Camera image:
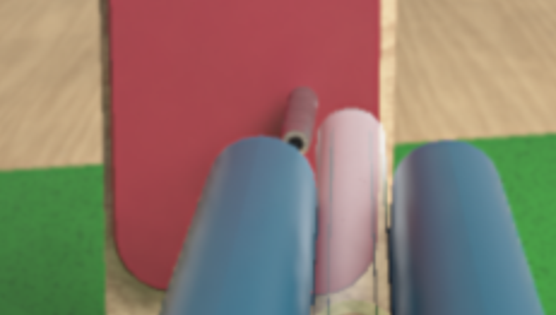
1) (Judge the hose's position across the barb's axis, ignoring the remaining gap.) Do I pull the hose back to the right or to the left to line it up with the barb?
left

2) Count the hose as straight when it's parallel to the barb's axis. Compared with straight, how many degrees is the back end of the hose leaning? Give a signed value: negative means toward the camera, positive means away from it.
+17°

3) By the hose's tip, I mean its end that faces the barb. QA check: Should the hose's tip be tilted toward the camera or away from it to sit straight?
The tip should be tilted 17° away from the camera.

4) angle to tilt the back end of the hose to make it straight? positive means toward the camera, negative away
+17°

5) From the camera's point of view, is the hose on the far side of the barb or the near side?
The near side

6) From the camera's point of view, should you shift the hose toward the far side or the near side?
The far side

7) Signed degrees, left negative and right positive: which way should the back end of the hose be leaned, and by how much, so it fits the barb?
-2°

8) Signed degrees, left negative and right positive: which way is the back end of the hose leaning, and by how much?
+2°
